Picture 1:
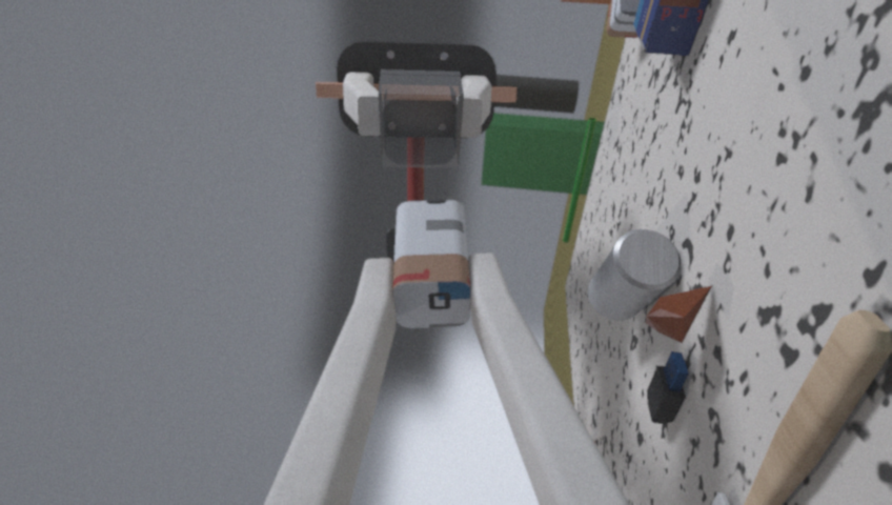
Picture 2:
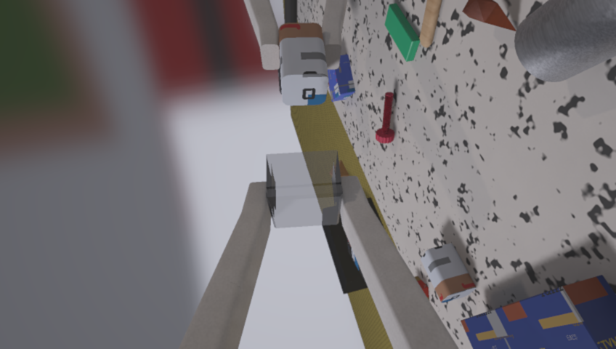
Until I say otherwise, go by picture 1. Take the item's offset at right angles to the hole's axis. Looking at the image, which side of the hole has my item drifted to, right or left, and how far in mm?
Right, 2.6 mm
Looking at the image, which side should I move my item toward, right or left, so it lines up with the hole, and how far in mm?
Left, 2.6 mm
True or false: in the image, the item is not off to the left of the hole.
True
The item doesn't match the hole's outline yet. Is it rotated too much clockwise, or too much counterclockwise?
It's rotated too much counterclockwise.
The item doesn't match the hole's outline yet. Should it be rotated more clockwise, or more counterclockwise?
It should be rotated more clockwise.
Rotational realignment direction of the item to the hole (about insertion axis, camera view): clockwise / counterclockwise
clockwise
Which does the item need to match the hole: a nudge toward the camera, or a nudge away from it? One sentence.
It needs a nudge toward the camera.
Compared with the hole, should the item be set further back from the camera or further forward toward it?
Further forward
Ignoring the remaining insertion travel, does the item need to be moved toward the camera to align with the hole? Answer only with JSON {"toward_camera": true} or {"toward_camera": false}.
{"toward_camera": true}
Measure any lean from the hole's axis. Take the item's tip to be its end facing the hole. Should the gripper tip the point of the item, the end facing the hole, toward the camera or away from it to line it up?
Away from it
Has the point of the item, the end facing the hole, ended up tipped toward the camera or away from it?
Toward the camera
